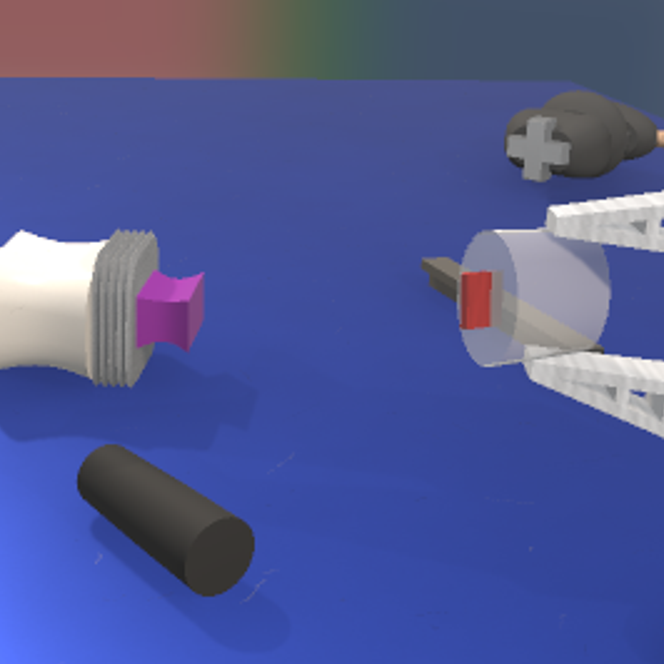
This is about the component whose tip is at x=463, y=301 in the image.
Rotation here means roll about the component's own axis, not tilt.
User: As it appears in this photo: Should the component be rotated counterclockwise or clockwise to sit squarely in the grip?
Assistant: Clockwise
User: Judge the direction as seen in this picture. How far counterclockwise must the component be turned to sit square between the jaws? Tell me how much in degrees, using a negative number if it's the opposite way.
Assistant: -10
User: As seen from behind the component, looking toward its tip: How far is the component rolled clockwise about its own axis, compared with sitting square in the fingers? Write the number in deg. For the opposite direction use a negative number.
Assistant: 10
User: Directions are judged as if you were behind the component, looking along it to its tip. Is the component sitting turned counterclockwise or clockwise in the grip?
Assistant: Clockwise
